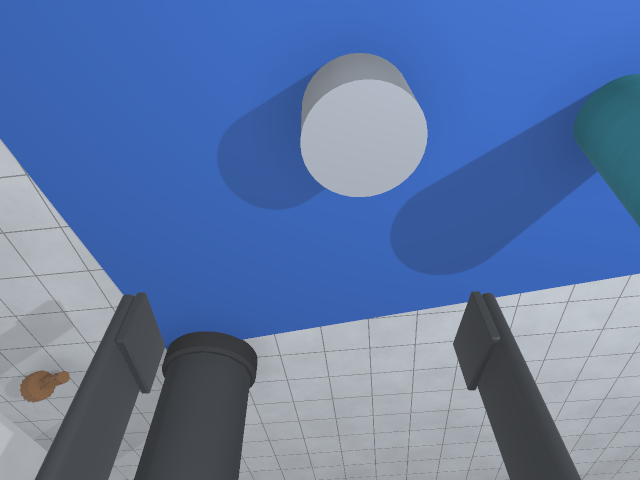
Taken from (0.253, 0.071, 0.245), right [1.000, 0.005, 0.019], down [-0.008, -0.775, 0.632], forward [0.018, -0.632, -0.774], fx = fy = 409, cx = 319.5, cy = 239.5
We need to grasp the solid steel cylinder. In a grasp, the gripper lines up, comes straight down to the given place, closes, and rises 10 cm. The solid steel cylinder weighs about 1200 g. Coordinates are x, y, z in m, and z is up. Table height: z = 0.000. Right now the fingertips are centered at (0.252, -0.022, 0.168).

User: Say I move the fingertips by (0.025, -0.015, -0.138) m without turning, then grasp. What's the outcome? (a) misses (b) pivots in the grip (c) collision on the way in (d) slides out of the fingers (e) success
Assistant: e

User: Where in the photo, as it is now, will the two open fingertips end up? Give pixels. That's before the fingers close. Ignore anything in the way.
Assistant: (276, 147) and (429, 148)

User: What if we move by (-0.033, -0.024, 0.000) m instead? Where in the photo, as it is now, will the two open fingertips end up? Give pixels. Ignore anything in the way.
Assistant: (72, 369) and (344, 367)

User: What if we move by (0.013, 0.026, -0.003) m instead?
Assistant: (187, 242) and (531, 241)

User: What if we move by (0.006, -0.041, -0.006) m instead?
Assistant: (207, 379) and (448, 377)

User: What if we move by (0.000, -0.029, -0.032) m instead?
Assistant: (199, 304) and (421, 303)
